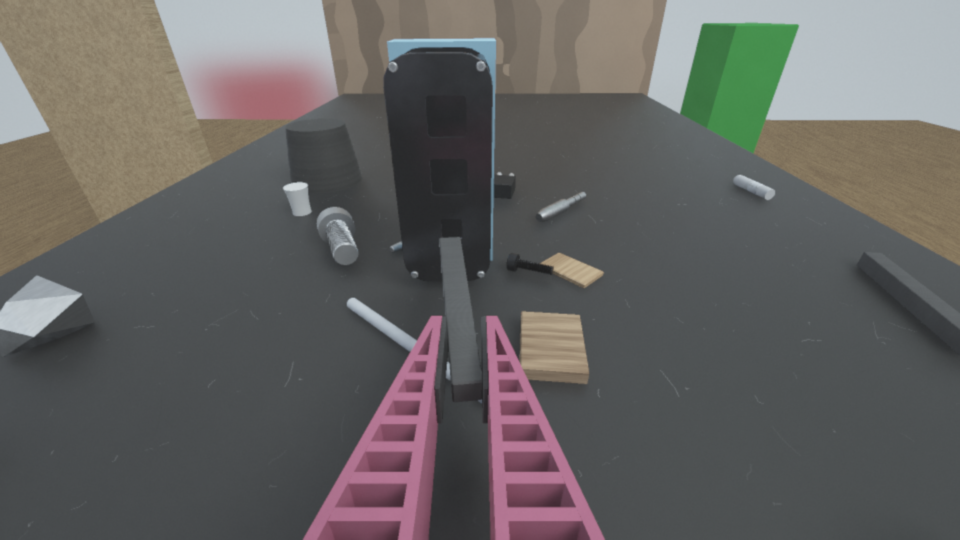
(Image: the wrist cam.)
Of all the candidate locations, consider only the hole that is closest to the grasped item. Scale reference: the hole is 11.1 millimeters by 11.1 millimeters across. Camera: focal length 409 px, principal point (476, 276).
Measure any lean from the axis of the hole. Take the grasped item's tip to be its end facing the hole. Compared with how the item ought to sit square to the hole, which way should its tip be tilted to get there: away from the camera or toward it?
Away from the camera
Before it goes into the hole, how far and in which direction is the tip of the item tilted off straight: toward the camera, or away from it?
4° toward the camera
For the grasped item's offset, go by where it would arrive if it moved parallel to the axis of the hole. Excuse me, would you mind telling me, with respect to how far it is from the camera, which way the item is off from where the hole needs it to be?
Too near the camera
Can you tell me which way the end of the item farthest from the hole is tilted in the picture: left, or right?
Right
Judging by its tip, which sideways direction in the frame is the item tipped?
Left
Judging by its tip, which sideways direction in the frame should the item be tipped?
Right
